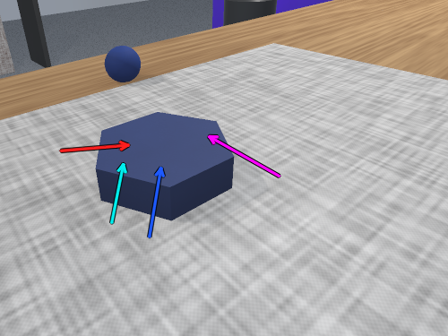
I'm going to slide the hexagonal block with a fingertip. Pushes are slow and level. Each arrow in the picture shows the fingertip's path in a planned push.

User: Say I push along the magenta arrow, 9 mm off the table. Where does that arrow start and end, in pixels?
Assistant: From (279, 175) to (209, 136)

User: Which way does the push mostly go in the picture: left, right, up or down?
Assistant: left

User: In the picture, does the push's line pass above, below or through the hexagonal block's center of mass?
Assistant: Above it

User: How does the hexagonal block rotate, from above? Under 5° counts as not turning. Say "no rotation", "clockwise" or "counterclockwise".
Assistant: counterclockwise
